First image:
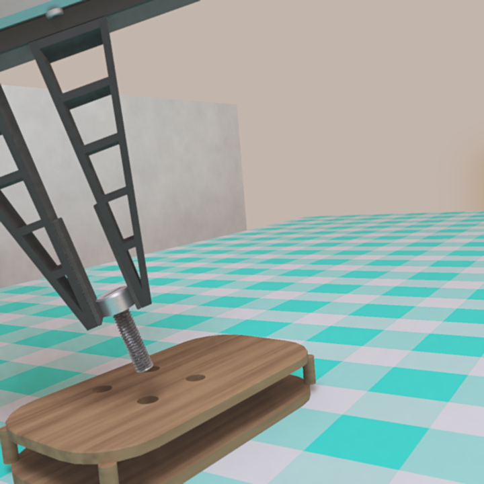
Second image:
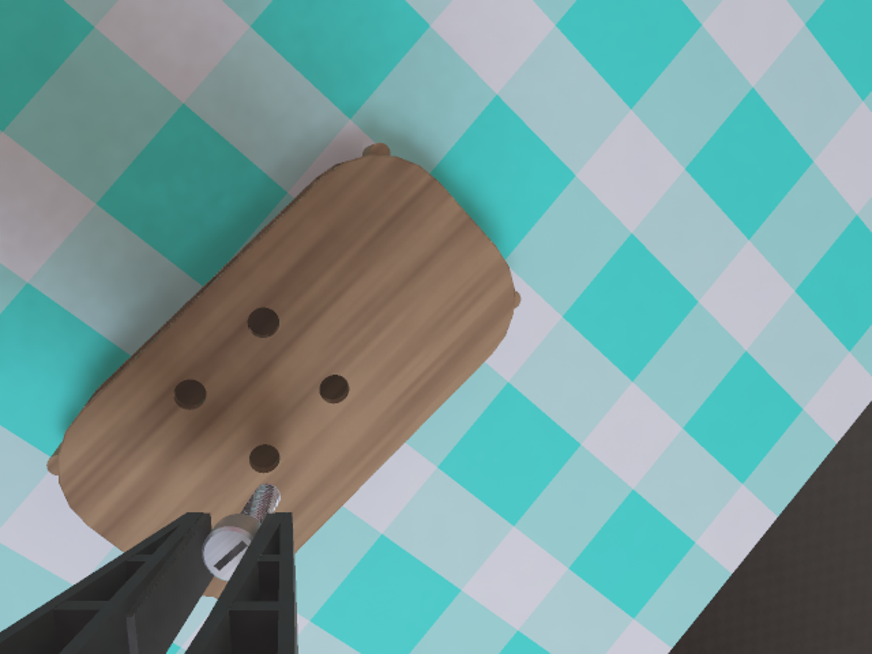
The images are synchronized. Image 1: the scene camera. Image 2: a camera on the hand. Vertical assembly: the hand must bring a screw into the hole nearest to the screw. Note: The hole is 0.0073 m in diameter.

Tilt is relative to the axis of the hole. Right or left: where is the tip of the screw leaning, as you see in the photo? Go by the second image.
right

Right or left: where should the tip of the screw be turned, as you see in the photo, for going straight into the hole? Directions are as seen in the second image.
left

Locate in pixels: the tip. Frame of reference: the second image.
(267, 494)

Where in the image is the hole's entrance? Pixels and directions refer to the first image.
(147, 400)

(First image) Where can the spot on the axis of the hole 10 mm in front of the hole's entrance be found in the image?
(144, 371)

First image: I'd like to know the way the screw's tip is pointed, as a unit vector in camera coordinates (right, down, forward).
[0.36, 0.92, 0.16]

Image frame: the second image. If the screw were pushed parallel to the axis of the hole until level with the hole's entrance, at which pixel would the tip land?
(266, 474)

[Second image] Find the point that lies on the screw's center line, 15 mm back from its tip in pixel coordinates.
(248, 525)

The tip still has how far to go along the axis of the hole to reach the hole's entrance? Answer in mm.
12.1 mm

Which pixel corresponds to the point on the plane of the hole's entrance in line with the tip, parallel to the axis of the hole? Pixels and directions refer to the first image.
(148, 404)

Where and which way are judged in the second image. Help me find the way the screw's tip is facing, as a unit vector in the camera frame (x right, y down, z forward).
[0.03, -0.18, 0.98]

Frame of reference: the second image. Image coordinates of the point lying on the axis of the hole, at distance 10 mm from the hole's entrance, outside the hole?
(265, 474)

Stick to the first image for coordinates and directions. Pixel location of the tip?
(144, 368)

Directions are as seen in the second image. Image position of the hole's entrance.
(264, 458)

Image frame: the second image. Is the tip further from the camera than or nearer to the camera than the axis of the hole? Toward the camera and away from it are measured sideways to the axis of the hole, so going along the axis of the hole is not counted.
Further

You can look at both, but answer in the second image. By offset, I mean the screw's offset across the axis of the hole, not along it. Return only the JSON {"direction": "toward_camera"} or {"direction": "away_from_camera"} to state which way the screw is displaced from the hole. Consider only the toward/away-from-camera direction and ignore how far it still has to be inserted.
{"direction": "away_from_camera"}

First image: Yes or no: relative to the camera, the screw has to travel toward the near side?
No

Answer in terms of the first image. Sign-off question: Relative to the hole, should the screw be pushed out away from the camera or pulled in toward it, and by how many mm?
Out away from the camera, 4.1 mm
